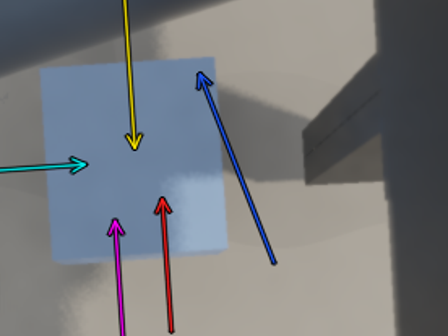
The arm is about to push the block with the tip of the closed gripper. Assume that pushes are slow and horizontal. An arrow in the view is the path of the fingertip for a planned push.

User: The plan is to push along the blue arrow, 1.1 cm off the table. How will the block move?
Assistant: It slides, and turns counterclockwise by about 10° (seen from above).
